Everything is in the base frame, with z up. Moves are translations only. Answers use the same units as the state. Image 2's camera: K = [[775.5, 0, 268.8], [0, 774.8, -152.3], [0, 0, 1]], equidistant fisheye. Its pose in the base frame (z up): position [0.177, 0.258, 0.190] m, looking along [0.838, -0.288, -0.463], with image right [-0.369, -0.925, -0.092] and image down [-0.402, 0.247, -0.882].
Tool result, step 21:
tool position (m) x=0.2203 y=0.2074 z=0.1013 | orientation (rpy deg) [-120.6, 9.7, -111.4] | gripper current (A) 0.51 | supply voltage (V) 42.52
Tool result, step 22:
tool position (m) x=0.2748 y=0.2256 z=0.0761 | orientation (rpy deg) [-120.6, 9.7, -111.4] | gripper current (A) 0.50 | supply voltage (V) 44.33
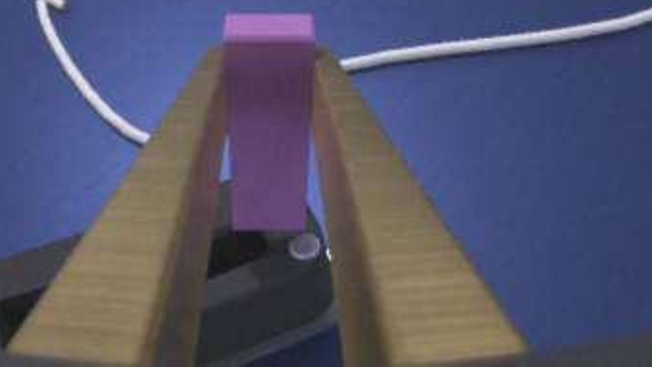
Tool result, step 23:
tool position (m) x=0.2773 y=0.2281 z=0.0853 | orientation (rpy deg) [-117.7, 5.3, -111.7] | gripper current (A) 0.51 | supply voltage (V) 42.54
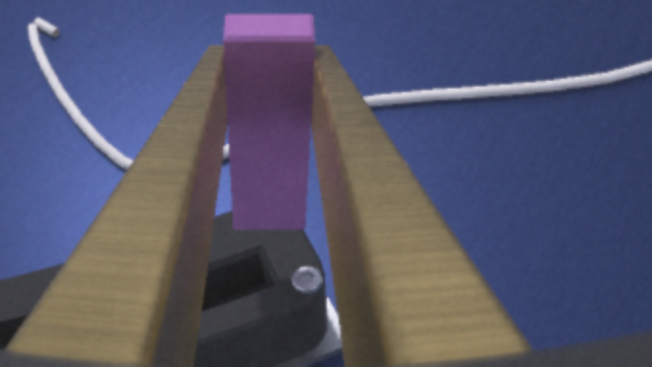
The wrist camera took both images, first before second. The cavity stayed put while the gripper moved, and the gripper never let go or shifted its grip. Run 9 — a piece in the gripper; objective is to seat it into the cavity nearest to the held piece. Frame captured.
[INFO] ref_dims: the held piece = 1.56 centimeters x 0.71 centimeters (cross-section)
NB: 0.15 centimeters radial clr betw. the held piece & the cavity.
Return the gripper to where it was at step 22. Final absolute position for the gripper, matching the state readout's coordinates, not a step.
x=0.2748 y=0.2256 z=0.0761
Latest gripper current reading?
0.51 A
